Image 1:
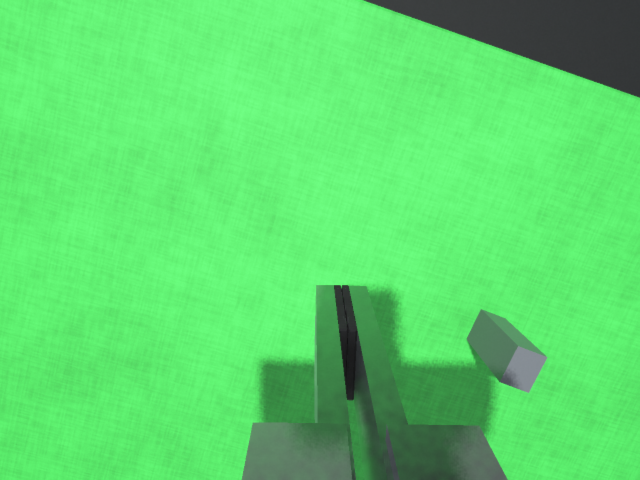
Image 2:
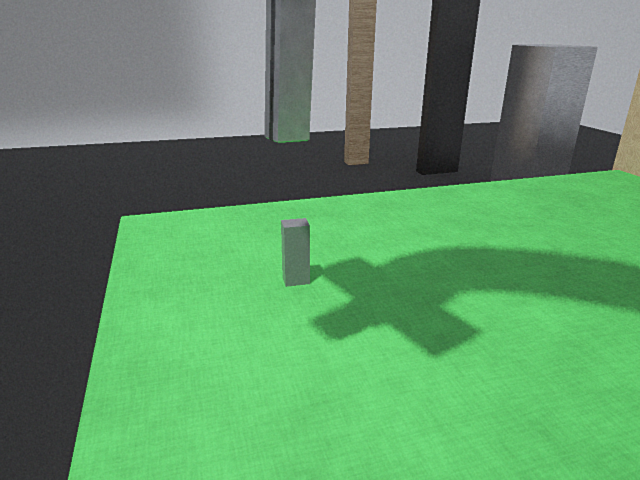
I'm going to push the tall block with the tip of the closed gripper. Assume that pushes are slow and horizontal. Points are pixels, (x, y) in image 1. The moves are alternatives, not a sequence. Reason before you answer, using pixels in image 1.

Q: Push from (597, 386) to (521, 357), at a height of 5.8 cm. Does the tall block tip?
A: Center of mass: (502, 347)
The push is 5.8 cm up, and the edge of the base is 1.0 cm past the center of mass.
Tipping takes table friction over about 0.2, and most tables have more.
Answer: Yes.

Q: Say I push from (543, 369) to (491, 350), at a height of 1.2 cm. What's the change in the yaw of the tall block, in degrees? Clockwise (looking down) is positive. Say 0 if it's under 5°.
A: Center of mass: (502, 347)
Looking along the push, its line passes 1.0 cm left of the center of mass.
Pushing on the left turns it clockwise.
Answer: 35
